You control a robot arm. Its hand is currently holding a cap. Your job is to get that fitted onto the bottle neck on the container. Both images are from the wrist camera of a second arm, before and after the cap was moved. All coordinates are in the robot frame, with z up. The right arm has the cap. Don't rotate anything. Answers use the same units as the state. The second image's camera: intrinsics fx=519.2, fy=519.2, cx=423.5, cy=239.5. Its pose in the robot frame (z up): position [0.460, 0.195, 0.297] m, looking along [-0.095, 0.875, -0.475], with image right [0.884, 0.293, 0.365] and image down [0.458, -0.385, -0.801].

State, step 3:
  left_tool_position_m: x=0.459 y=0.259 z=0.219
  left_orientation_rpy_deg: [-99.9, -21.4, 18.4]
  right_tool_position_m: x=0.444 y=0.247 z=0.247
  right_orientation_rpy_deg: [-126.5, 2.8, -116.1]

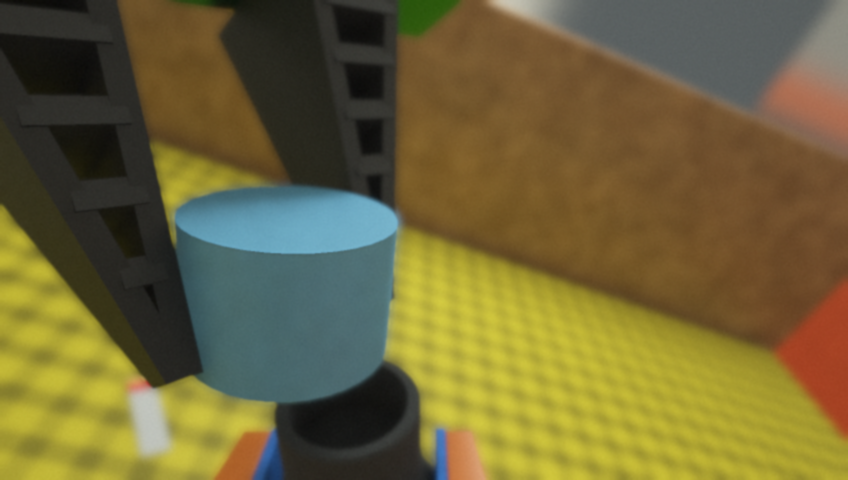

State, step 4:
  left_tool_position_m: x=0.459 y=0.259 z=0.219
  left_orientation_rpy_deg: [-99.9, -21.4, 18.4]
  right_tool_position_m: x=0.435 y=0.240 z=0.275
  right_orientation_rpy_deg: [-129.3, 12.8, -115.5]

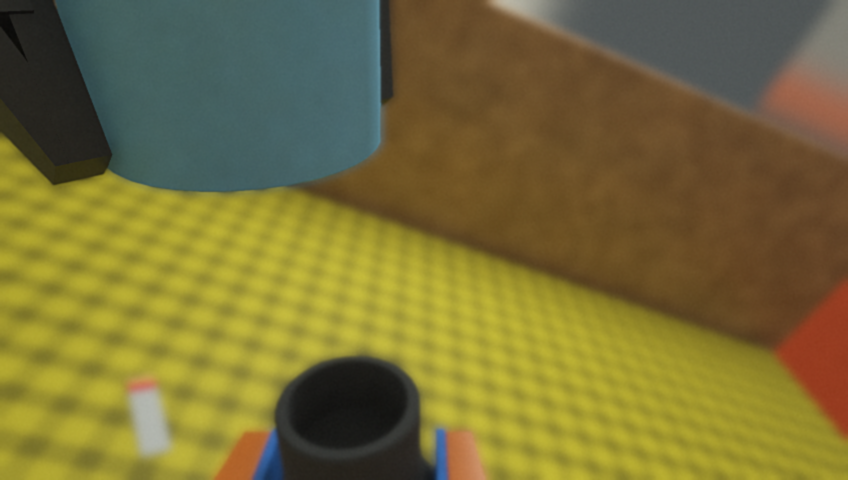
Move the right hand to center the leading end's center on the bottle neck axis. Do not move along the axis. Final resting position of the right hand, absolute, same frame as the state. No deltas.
x=0.439 y=0.248 z=0.277
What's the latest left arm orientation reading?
[-99.9, -21.4, 18.4]
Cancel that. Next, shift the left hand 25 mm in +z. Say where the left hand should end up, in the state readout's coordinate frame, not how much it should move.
x=0.459 y=0.259 z=0.244
